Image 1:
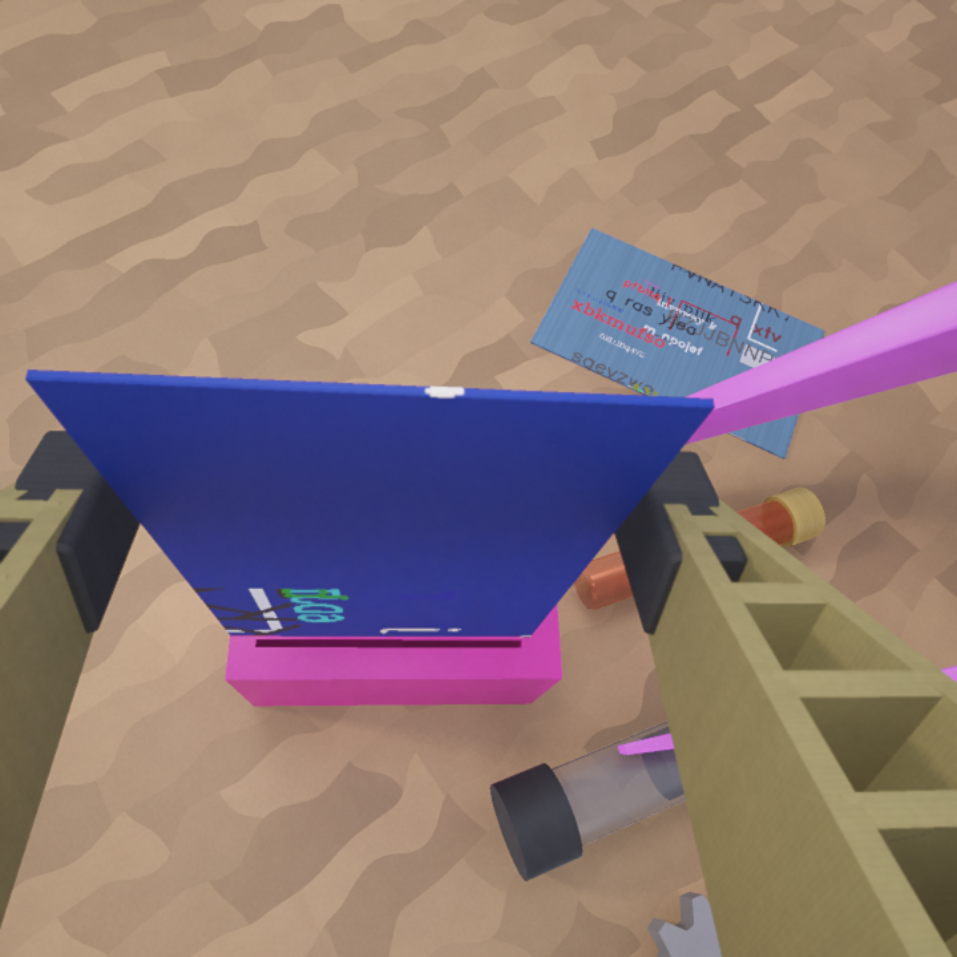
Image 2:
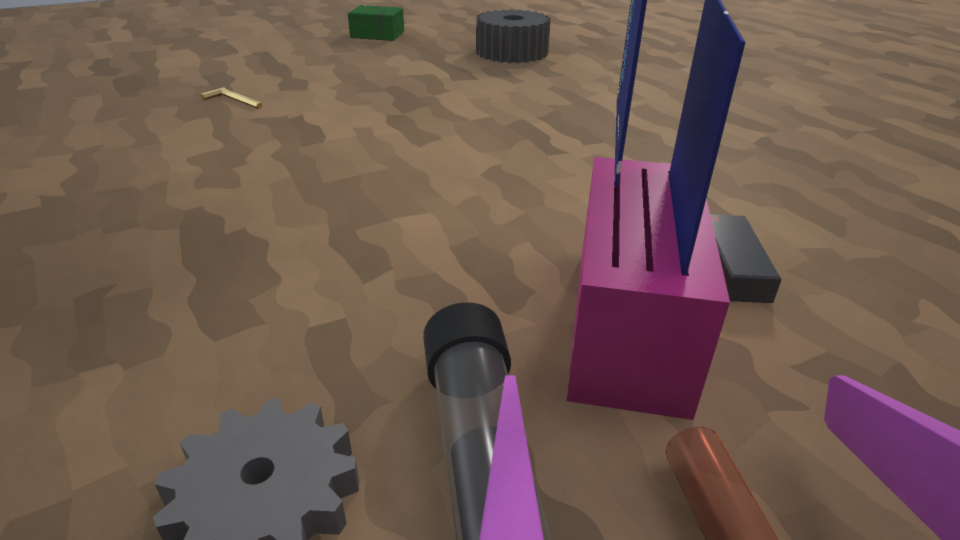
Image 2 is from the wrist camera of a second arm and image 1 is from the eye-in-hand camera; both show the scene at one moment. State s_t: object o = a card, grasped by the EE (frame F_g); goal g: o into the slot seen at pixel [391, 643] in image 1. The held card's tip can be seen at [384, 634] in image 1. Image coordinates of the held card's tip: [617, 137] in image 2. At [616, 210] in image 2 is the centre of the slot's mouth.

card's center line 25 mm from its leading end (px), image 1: [384, 597]
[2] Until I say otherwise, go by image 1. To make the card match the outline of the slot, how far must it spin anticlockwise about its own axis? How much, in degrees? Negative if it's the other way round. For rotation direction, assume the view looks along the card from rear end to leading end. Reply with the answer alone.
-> 0
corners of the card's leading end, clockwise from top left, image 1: [239, 631], [522, 632], [522, 637], [238, 636]
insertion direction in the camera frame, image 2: [-0.01, 0.82, 0.58]
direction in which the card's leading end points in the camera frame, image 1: [-0.12, 0.41, 0.90]
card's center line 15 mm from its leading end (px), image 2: [626, 77]
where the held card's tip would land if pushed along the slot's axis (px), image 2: [607, 206]
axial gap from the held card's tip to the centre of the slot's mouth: 19.7 mm
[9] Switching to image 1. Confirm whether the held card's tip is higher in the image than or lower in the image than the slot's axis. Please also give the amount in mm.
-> 2.6 mm lower
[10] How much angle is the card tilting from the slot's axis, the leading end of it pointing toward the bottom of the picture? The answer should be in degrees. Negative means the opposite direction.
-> 0
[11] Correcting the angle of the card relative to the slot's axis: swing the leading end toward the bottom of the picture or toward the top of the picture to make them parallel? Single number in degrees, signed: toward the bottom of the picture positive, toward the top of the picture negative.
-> 0
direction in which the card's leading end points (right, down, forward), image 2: [-0.01, 0.82, 0.58]
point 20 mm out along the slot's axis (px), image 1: [392, 620]
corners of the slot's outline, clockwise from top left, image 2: [614, 166], [620, 167], [619, 266], [611, 265]
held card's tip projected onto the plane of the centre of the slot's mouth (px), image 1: [383, 656]
